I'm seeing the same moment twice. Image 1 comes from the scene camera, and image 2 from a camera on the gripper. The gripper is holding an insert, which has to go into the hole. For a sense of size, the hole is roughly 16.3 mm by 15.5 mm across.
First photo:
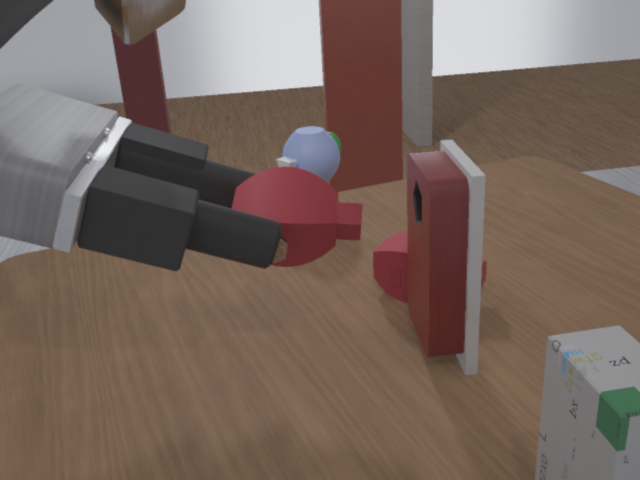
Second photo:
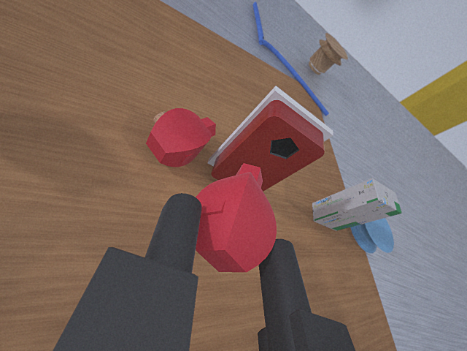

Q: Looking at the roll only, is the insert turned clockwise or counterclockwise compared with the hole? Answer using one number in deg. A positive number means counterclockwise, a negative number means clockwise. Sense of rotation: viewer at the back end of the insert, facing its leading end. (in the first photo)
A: -25
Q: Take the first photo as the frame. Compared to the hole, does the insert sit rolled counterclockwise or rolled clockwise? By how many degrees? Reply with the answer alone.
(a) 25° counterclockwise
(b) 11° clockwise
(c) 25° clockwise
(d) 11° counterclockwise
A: c
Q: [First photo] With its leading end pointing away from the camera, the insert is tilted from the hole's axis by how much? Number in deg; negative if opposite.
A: -6
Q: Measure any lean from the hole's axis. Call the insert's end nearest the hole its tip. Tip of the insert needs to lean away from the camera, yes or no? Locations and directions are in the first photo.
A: Yes
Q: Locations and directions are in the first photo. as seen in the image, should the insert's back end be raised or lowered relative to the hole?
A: it should be lowered.
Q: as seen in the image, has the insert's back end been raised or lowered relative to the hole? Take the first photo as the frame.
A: it's been raised.
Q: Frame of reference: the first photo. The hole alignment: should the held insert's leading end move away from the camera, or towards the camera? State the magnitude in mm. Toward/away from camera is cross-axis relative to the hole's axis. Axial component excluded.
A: towards, 16.0 mm
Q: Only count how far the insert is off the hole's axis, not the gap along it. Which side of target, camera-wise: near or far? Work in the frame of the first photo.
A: Far.
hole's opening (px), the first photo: [417, 203]
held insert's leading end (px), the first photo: [361, 221]
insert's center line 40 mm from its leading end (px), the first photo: [264, 215]
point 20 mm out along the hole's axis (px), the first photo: [366, 207]
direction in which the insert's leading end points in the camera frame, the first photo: [1.00, 0.06, -0.03]
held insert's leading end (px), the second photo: [250, 173]
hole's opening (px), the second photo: [283, 148]
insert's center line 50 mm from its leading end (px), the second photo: [223, 256]
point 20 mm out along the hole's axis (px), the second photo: [281, 174]
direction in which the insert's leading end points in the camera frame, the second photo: [0.26, -0.68, 0.68]
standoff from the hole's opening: 20.6 mm
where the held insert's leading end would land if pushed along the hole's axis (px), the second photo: [255, 147]
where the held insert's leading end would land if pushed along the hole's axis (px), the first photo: [411, 216]
